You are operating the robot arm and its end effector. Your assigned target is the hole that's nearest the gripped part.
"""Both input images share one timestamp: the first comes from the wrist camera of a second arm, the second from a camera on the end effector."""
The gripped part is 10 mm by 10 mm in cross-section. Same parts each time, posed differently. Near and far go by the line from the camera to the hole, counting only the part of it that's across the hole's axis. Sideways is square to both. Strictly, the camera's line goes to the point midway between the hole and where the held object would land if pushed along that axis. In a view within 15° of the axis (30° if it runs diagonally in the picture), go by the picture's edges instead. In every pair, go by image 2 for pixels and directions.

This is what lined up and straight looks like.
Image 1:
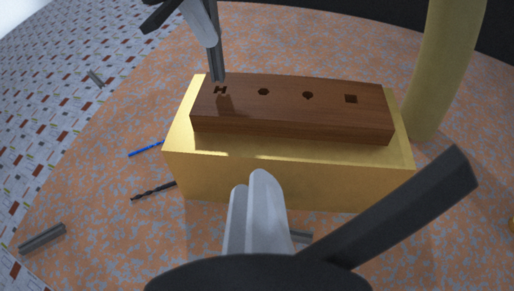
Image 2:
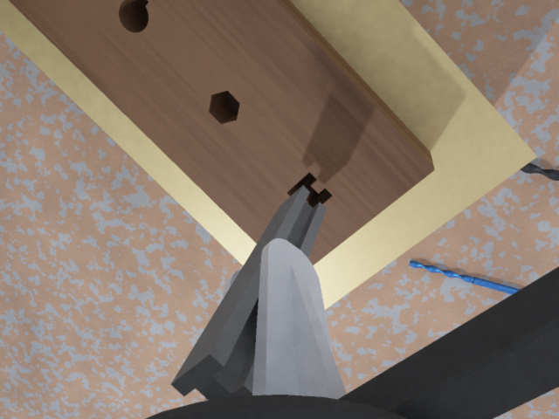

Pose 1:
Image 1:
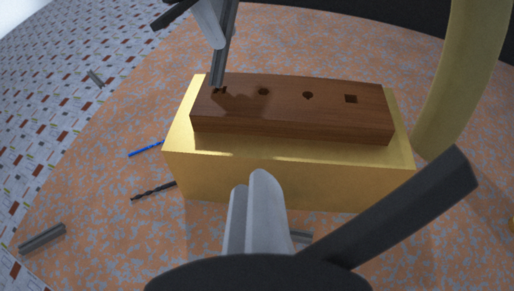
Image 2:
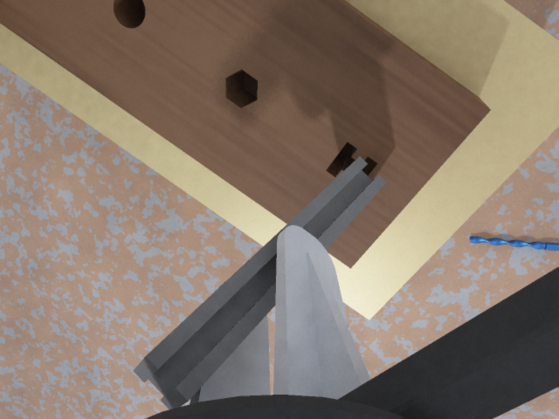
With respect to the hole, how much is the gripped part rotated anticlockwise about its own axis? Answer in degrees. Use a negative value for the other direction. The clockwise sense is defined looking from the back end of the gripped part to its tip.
-5.1

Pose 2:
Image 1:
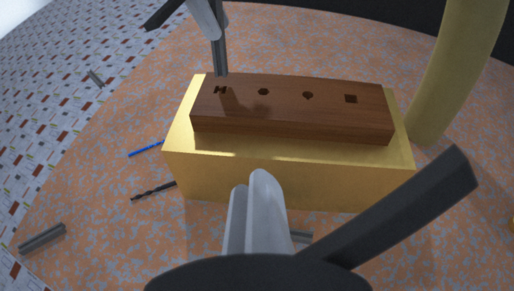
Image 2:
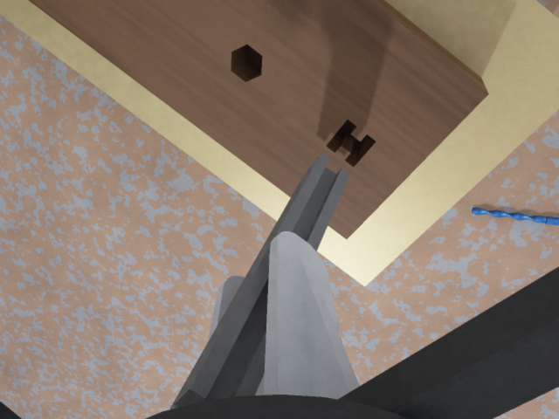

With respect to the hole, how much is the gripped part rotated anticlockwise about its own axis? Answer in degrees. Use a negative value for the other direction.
1.5

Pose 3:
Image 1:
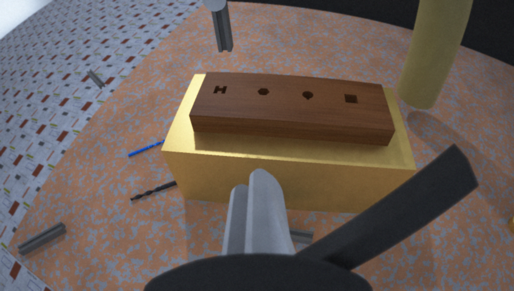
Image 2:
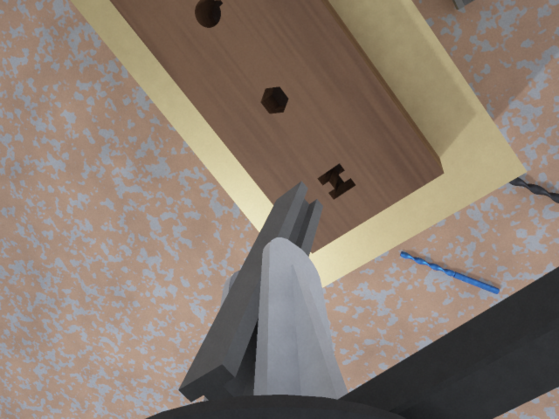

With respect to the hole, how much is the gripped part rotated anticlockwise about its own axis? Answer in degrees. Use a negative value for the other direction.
1.8
